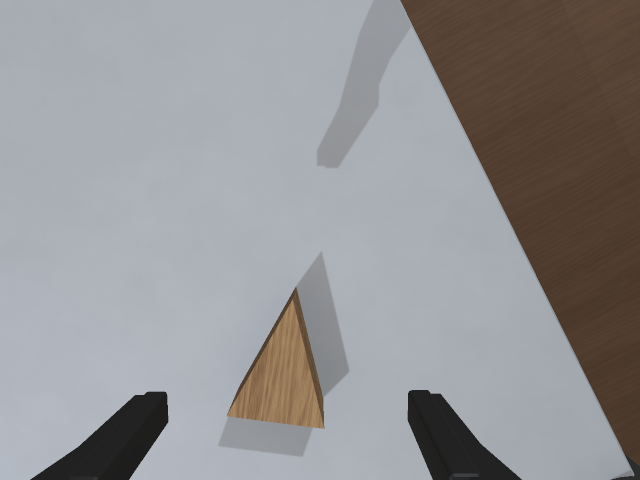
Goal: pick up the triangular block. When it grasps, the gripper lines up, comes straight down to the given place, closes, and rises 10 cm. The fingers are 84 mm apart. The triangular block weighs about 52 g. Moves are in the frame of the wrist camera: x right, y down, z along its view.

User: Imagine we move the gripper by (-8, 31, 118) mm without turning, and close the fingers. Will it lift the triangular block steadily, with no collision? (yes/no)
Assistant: yes

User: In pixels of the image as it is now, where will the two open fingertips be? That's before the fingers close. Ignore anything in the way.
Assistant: (233, 367) and (353, 366)

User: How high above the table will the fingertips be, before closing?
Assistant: 9 mm

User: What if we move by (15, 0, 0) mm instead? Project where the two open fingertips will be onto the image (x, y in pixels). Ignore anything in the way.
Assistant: (211, 407) and (450, 405)

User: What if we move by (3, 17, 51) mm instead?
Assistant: (219, 390) and (386, 389)
